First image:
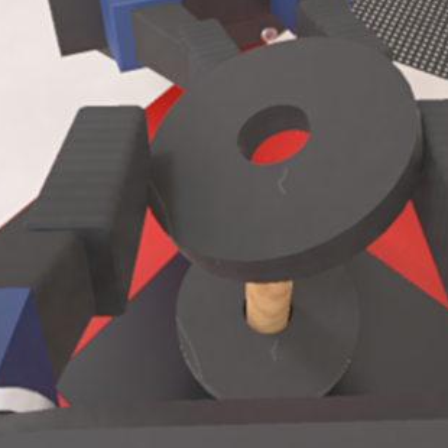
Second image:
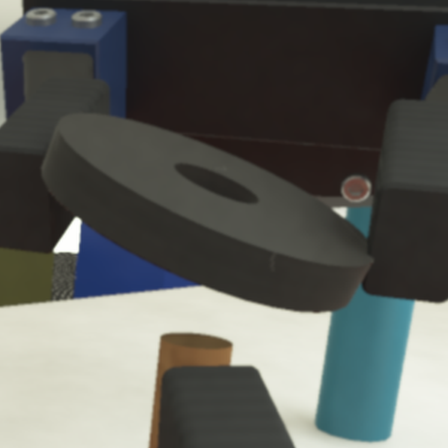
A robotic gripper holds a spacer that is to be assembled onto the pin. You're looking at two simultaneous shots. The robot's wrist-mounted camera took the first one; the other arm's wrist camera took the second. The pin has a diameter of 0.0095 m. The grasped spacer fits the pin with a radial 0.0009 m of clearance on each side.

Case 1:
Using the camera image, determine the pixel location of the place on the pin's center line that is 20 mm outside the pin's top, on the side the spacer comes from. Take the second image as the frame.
(214,184)
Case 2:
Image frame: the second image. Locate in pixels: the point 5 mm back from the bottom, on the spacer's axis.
(212,191)
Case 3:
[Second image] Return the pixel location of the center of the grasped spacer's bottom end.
(196,227)
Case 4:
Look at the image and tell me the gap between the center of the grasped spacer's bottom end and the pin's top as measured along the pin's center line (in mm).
14.5 mm
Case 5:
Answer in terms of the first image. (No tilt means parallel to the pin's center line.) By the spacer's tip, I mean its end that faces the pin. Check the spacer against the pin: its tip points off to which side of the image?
Right
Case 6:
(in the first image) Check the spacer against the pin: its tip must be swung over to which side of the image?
Left
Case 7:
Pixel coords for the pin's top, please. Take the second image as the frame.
(196,340)
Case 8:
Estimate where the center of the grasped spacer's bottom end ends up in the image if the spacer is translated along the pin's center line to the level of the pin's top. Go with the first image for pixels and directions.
(282,206)
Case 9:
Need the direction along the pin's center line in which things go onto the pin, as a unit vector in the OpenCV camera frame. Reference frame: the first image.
[-0.01, 0.62, 0.78]
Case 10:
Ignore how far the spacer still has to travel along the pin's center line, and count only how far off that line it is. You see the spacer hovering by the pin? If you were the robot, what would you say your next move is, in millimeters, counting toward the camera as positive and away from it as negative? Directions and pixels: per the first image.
+0.7 mm
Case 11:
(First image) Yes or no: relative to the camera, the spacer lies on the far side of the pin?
Yes
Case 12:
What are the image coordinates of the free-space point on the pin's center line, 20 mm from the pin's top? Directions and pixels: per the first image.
(276,141)
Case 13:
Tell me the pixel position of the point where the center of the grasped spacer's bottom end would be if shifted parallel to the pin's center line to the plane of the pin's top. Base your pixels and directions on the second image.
(183,339)
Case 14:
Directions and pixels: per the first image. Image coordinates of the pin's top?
(272,209)
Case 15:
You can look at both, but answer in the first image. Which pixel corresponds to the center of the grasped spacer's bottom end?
(285,159)
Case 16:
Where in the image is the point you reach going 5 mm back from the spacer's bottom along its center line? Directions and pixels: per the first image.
(275,138)
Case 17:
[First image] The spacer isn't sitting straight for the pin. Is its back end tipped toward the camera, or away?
Away
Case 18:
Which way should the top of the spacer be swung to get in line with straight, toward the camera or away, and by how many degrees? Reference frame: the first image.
Toward the camera, 6°
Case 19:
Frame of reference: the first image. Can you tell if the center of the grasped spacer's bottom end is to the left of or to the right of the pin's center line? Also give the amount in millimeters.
Right, 1.6 mm
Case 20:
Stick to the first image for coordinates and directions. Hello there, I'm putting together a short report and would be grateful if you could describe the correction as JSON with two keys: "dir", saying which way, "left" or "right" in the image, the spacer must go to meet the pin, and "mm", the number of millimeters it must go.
{"dir": "left", "mm": 1.6}
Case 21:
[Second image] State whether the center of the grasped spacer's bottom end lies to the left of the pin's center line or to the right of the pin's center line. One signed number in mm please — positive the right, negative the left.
-1.7
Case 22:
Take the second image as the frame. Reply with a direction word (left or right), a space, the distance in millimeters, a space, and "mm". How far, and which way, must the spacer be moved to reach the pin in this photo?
right 1.7 mm
